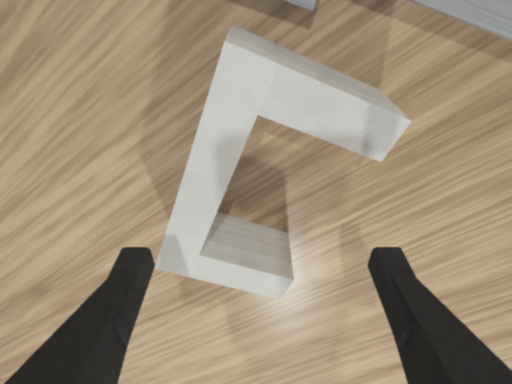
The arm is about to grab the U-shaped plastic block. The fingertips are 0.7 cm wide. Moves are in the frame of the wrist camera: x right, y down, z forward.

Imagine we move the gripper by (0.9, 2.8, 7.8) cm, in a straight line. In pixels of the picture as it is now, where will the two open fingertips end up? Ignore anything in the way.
(212, 275) and (334, 275)

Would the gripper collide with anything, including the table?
Yes.

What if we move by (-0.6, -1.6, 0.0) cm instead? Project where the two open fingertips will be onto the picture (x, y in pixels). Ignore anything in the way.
(135, 208) and (351, 208)

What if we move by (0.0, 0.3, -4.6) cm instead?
(68, 324) and (463, 324)
